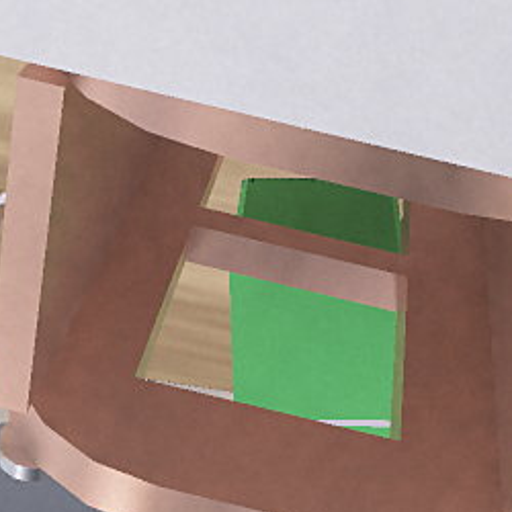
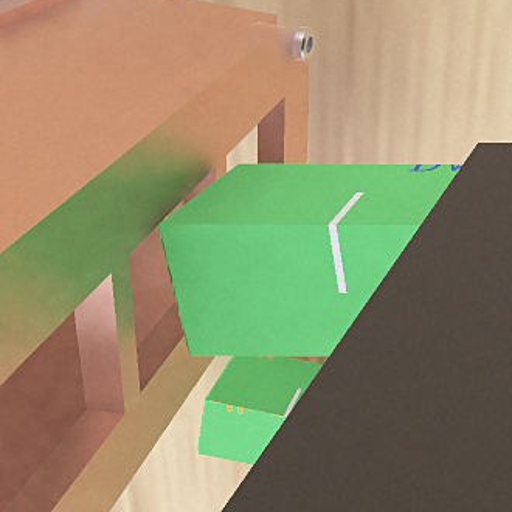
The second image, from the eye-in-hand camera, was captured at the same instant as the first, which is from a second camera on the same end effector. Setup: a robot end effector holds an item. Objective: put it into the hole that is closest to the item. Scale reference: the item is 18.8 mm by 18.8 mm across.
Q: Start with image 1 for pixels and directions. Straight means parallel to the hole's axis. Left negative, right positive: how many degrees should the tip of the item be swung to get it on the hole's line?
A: 12.1°
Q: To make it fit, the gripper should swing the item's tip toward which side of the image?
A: Right
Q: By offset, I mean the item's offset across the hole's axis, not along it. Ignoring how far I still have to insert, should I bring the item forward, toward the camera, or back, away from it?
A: I should bring it forward.
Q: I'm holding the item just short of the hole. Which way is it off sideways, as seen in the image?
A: Right.
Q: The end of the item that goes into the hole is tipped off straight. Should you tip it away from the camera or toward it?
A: toward
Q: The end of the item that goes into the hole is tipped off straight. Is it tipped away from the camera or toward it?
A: away
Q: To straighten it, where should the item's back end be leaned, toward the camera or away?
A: It should be leaned away from the camera.
